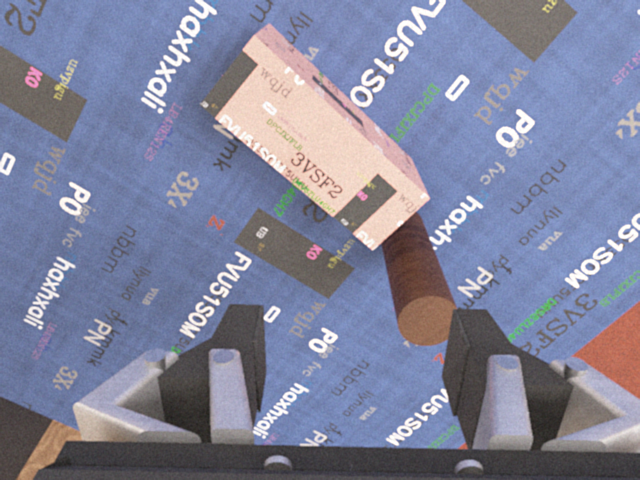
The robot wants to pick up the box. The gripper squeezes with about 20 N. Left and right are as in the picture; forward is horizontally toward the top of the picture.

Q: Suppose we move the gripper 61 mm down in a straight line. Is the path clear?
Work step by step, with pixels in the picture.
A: Path of the gripper's tip: [356, 341] to [347, 238]
Height above the table: 137 mm to 76 mm
Nothing is in the way.
Answer: Yes.
